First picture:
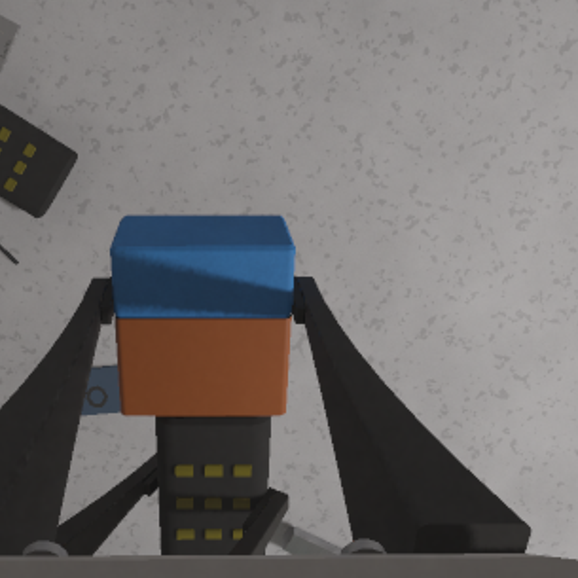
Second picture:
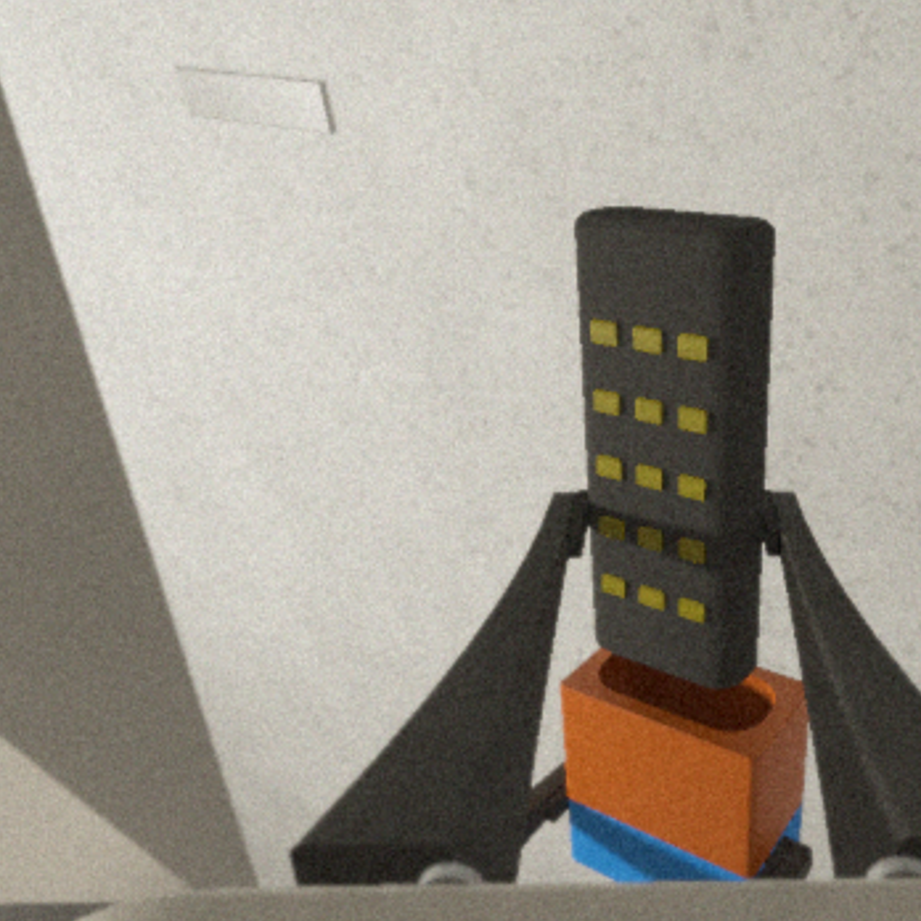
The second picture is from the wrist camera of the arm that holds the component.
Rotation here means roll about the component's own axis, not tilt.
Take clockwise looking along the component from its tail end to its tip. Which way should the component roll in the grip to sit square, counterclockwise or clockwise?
counterclockwise
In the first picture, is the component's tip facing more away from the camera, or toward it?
toward
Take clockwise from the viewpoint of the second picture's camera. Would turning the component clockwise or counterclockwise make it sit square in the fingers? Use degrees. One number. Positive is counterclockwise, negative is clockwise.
31.0
